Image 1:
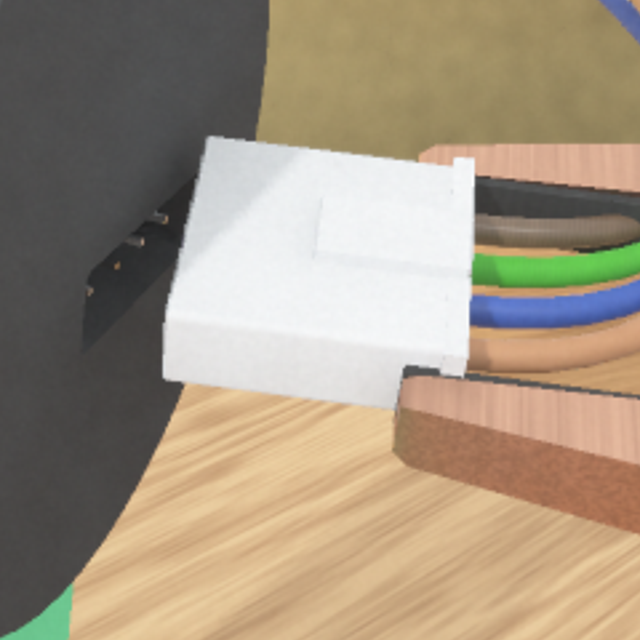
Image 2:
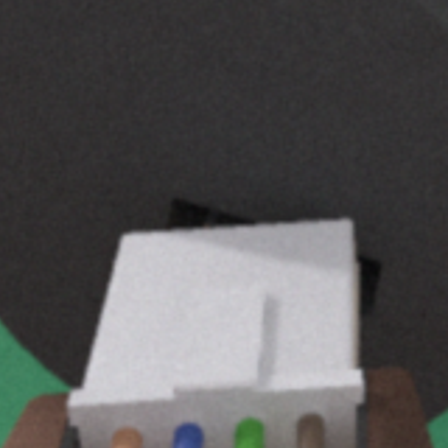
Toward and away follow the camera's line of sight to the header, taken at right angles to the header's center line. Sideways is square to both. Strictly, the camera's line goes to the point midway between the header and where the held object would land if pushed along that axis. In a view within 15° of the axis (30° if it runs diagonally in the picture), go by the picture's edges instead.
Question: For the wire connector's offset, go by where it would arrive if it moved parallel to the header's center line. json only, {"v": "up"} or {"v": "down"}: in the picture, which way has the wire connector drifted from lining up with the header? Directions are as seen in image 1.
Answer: {"v": "up"}
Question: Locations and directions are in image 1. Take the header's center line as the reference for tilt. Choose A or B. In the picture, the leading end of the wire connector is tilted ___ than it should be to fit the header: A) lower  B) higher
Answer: A
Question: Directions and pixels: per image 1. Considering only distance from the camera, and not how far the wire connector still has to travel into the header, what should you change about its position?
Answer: Move it farther from the camera
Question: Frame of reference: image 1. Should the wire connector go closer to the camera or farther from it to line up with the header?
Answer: Farther
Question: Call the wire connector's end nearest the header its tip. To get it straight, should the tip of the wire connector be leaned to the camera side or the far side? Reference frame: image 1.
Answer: Lean it 12° to the far side.
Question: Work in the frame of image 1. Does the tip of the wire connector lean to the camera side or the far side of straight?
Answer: It leans to the camera side, by 12°.
